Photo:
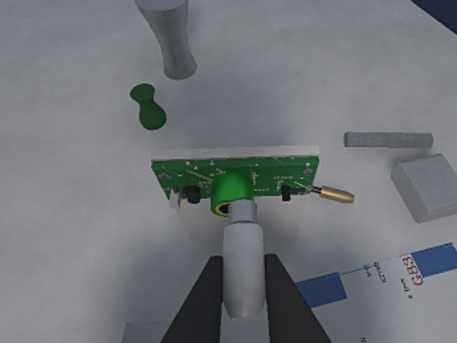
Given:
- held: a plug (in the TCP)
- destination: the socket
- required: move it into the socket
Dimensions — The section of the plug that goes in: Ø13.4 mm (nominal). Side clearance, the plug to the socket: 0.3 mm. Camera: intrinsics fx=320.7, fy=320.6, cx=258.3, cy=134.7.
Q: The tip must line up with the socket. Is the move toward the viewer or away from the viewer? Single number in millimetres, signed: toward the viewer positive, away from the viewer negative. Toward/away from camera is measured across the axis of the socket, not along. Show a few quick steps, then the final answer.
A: Tip at [242, 201], socket at [232, 209]
Gap along the axis ≈ 2.4 mm
Pushed straight in, it lands at [242, 197]
Its miss has a component of 11.6 px toward the viewer
Scale that way ≈ 0.84 px/mm
Offset = 11.6 / 0.84 = 13.8 mm
Answer: -13.8
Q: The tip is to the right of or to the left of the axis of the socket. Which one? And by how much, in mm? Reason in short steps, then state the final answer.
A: Tip at [242, 201], socket at [232, 209]
Gap along the axis ≈ 2.4 mm
Pushed straight in, it lands at [242, 197]
Its miss has a component of 10.3 px to the right
Scale that way ≈ 1.99 px/mm
Offset = 10.3 / 1.99 = 5.2 mm
Answer: 5.2 mm right
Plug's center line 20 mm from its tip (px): [243, 243]
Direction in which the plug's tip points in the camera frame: [-0.05, -0.80, 0.60]
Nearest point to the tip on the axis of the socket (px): [232, 213]
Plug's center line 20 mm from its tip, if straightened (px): [243, 243]
